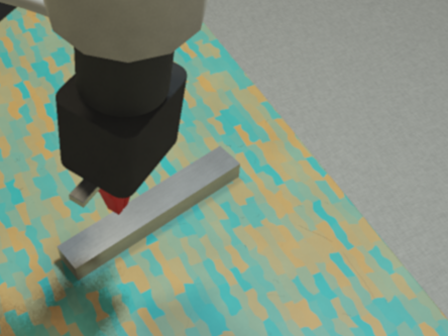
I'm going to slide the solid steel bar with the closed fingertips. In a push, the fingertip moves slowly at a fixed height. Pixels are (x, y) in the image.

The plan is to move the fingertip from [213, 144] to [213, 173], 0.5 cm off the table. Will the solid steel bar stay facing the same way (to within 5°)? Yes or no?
No
